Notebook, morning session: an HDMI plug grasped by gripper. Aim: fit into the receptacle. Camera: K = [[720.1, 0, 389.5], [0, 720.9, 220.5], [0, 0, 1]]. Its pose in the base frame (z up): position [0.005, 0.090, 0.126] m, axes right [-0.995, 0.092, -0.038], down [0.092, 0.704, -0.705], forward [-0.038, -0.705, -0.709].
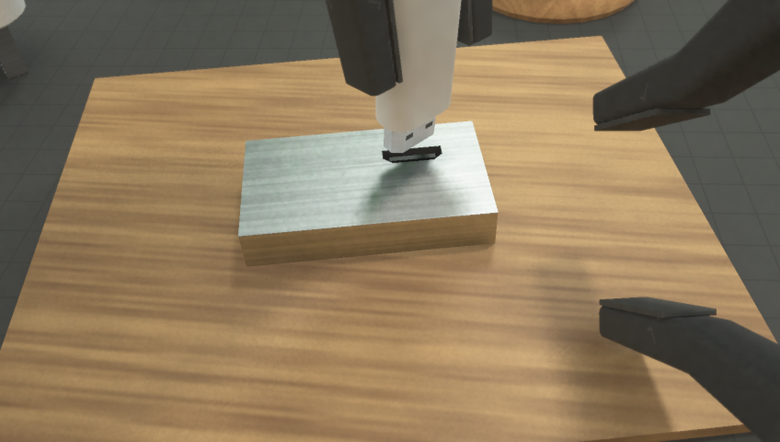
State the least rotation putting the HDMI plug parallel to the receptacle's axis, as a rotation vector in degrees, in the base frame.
[4, 3, 0]
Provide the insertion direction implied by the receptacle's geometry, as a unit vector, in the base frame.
[0.00, 0.00, -1.00]
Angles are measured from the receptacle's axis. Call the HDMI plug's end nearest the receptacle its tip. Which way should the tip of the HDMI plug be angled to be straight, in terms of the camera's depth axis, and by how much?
Toward the camera, 4°
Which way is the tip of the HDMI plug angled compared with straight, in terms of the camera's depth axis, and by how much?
Away from the camera, 4°
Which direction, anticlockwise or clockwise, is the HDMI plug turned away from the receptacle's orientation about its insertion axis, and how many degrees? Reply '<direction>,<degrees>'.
anticlockwise,36
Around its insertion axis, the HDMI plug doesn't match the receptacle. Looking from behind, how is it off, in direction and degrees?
Counter-clockwise by 36°
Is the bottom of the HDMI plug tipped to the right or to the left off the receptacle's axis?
left
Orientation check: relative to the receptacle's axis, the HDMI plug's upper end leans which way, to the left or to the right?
right
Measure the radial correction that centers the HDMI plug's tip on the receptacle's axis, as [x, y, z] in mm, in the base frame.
[0.0, -0.1, 0.0]
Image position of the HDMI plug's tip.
[412, 139]
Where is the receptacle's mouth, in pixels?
[412, 154]
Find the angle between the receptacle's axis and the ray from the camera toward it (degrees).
50
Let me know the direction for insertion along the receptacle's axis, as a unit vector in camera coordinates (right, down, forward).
[0.04, 0.70, 0.71]
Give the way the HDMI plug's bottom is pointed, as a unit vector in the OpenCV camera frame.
[-0.02, 0.65, 0.76]
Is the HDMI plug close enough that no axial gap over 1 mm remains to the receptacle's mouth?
no
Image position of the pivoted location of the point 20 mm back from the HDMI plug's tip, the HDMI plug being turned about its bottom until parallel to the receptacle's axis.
[410, 67]
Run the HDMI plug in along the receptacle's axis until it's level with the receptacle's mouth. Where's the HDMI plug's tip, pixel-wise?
[412, 154]
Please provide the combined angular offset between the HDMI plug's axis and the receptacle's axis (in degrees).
5
